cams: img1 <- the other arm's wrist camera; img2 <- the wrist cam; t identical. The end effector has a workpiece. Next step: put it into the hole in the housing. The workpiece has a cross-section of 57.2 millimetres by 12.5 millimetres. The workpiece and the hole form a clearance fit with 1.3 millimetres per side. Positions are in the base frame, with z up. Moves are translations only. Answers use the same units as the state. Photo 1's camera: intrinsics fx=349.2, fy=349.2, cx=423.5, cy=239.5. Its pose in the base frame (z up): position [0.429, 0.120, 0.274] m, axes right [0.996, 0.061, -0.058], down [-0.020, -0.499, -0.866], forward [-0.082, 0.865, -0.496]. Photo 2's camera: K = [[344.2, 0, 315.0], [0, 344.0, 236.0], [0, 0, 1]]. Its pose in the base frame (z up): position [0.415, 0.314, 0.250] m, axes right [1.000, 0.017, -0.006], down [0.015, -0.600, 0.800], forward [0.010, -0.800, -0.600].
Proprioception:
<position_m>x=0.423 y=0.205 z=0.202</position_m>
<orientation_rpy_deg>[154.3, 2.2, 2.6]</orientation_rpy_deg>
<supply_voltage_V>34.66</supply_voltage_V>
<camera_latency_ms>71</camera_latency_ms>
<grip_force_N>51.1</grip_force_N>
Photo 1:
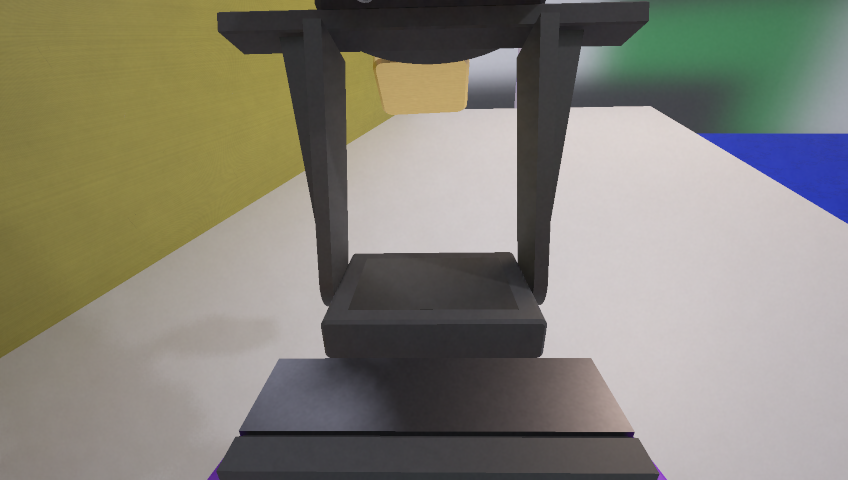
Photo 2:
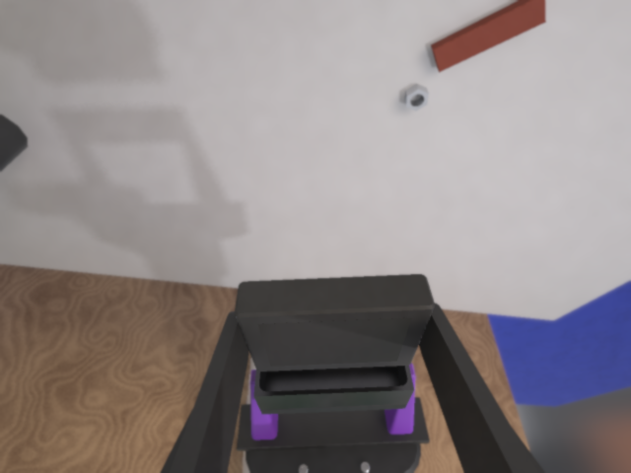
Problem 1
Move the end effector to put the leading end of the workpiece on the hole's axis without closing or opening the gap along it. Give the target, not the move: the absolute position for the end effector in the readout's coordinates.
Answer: x=0.423 y=0.205 z=0.202
